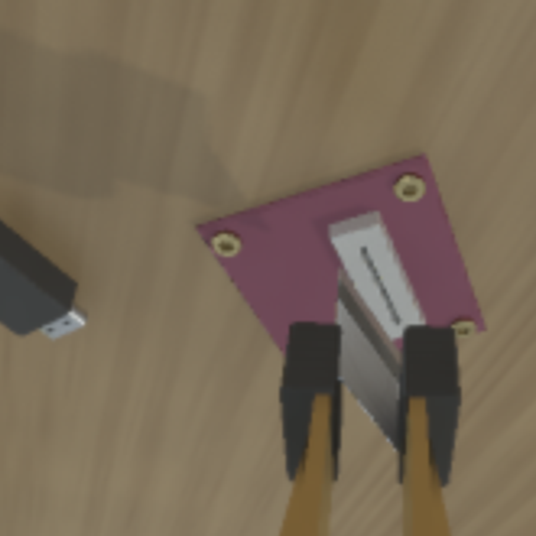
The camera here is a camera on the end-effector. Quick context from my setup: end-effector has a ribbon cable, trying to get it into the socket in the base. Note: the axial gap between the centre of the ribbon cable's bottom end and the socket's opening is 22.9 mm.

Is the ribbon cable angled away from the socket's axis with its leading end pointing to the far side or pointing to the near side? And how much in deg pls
Far side, 8°

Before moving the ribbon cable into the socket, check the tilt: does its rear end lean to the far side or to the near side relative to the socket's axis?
Near side
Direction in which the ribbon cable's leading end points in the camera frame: [0.04, -0.70, 0.71]

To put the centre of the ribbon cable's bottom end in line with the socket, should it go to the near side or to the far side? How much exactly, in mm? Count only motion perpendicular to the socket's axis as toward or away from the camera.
Far side, 15.8 mm

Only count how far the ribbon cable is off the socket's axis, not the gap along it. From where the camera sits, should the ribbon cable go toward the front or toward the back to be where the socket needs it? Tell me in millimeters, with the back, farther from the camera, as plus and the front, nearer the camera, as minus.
+15.8 mm
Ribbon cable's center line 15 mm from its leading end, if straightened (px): x=376, y=370

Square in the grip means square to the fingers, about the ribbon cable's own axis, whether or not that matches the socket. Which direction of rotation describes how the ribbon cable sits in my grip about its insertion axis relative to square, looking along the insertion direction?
Counterclockwise

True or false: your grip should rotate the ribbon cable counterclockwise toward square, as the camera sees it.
False

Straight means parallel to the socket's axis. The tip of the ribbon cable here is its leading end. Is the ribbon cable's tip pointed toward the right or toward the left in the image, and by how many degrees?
Toward the right, 3°

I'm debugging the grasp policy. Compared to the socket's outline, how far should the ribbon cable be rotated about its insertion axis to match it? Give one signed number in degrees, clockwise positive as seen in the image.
9°

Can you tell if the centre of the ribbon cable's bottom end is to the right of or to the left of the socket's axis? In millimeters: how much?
Left, 2.3 mm
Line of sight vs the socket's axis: 46°
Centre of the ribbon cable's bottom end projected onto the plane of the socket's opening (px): x=368, y=240
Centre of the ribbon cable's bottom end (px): x=372, y=314
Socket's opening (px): x=381, y=288
